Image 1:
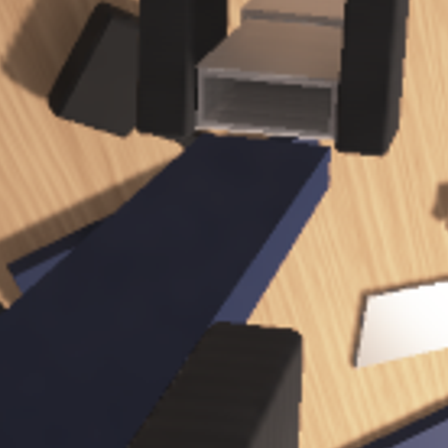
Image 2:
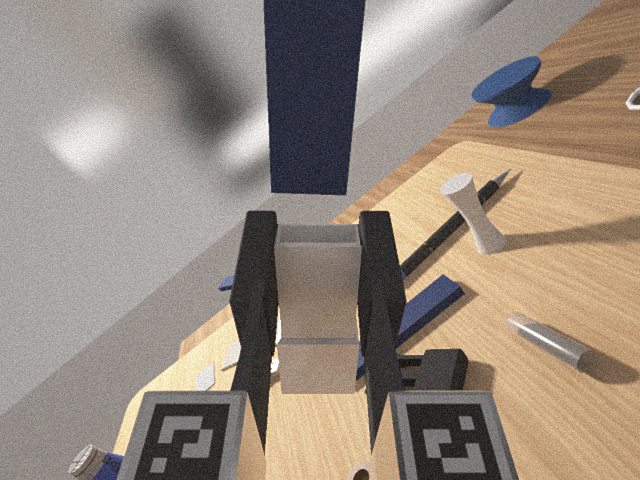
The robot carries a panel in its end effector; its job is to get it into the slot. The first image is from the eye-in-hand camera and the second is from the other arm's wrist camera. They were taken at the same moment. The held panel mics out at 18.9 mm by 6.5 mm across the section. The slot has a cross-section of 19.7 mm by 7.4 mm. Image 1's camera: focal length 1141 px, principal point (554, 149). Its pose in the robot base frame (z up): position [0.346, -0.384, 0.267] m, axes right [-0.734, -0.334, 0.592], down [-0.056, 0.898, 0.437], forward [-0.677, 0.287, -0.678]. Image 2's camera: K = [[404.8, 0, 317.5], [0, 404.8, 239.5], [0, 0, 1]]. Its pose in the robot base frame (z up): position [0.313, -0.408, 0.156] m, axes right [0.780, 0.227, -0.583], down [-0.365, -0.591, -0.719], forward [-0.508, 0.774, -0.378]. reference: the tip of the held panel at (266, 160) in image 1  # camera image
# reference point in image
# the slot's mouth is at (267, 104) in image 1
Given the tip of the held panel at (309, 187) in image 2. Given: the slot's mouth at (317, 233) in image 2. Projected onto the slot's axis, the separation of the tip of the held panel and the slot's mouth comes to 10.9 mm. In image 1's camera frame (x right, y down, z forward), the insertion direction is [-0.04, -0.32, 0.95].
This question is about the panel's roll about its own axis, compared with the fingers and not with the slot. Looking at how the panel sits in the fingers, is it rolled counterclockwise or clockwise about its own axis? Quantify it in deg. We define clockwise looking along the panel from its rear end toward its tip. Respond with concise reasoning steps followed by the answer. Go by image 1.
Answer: Across its tip, its midline runs from (203, 153) to (330, 166)
Square in the fingers, that would run from (203, 153) to (330, 166)
So it's rolled about 0°
Answer: 0 deg

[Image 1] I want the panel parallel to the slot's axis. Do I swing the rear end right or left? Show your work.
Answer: Tip at (266, 160)
50 mm back along its center line: (153, 294)
If it were straight, that would be at (171, 311)
The difference has a component of 16.7 px left
At about 9.46 px/mm, that's 16.7 / 9.46 = 1.8 mm
Its rear end leans asin(1.8 / 50) = 2° that way, so its tip points right
Answer: Right

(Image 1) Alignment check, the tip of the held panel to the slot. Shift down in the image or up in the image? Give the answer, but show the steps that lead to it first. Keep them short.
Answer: Tip at (266, 160), slot at (267, 104)
Gap along the axis ≈ 10.9 mm
Pushed straight in, it lands at (280, 137)
Its miss has a component of 33.1 px down in the image
Scale that way ≈ 6.11 px/mm
Offset = 33.1 / 6.11 = 5.4 mm
Answer: Up

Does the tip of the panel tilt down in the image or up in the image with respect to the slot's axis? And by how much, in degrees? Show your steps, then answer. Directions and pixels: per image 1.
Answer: Tip at (266, 160)
50 mm back along its center line: (153, 294)
If it were straight, that would be at (171, 311)
The difference has a component of 16.7 px up in the image
At about 8.53 px/mm, that's 16.7 / 8.53 = 2.0 mm
Its rear end leans asin(2.0 / 50) = 2° that way, so its tip points down in the image
Answer: Down, 2 deg

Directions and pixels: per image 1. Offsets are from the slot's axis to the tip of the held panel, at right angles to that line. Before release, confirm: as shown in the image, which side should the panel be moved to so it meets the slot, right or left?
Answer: Left

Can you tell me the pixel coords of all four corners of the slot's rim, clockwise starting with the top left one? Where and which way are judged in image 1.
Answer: (203, 75), (331, 88), (329, 133), (202, 121)

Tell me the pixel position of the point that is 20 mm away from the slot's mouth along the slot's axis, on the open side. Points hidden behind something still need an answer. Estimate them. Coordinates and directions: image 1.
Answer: (238, 144)

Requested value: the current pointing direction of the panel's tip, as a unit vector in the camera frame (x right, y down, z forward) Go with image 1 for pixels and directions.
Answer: [0.00, -0.28, 0.96]

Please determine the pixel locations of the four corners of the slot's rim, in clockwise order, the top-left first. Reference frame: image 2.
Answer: (281, 225), (354, 225), (356, 242), (279, 242)

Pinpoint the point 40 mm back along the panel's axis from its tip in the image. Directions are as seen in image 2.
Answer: (314, 12)

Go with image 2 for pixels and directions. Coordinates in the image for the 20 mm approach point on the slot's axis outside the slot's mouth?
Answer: (317, 164)

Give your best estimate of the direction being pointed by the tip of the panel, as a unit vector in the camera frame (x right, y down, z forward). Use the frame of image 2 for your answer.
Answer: [-0.04, 0.77, 0.63]

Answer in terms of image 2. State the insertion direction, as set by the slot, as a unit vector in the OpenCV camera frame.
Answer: [0.00, 0.79, 0.61]

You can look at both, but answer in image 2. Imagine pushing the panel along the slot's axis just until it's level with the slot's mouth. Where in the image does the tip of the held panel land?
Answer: (309, 222)

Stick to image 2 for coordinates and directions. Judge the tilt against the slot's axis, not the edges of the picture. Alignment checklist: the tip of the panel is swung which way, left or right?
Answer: left
